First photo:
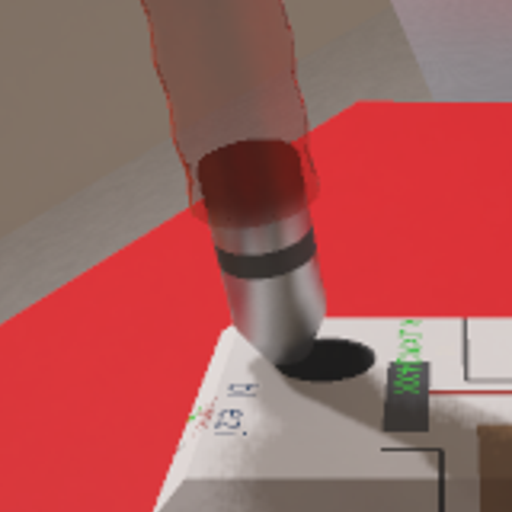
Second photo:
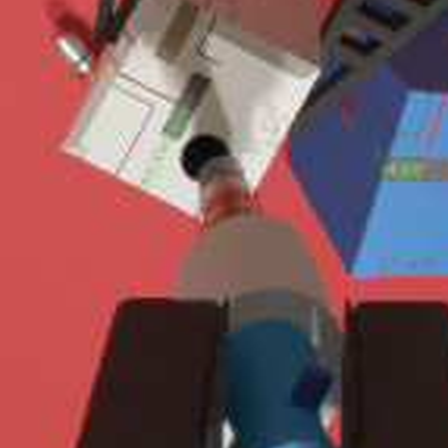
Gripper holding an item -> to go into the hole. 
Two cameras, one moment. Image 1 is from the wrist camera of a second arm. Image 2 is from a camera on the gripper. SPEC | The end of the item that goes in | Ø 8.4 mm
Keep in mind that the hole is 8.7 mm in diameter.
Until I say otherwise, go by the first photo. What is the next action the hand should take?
Tilt the item's back end 7° right and 9° away from the camera, pivoting on its leading end. Shift the item 3 mm right and 1 mm toward the camera. Then push it straight in.
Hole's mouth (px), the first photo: [325, 359]
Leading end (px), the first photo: [288, 351]
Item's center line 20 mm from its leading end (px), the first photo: [245, 149]
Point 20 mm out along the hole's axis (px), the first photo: [314, 141]
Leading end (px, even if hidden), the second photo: [219, 171]
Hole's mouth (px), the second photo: [204, 158]
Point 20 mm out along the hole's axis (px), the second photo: [193, 219]
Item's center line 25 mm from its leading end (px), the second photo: [233, 231]
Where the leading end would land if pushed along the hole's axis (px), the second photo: [219, 169]
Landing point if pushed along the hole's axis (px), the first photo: [288, 356]
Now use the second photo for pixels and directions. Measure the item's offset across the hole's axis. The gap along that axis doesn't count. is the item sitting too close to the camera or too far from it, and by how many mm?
too far from the camera, 2 mm
